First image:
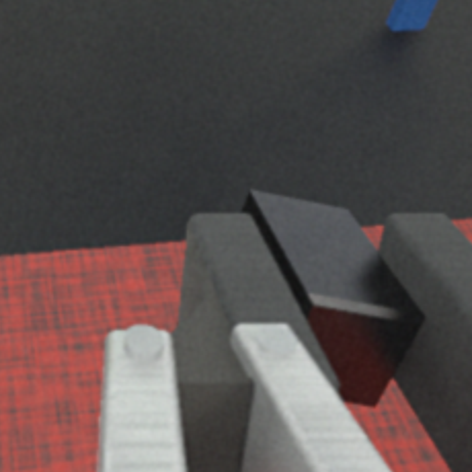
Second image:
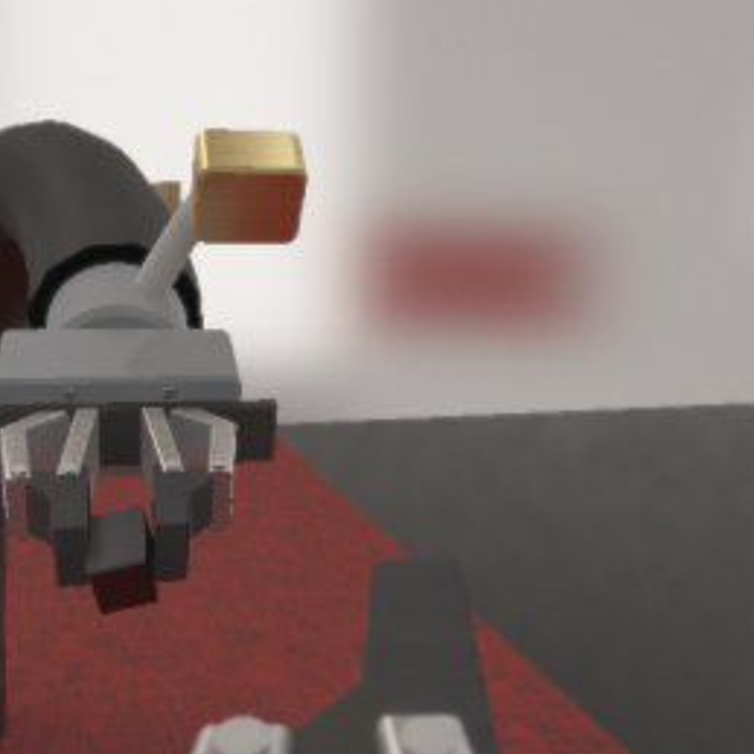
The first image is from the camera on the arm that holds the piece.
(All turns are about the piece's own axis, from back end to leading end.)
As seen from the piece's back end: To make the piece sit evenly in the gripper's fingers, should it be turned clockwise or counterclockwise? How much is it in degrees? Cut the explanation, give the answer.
Counterclockwise, 13°
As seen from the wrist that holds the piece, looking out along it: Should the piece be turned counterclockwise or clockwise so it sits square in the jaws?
Counterclockwise
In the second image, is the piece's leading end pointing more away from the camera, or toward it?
Toward
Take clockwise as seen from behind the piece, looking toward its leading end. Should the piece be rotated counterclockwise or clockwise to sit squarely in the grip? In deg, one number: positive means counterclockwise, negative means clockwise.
13
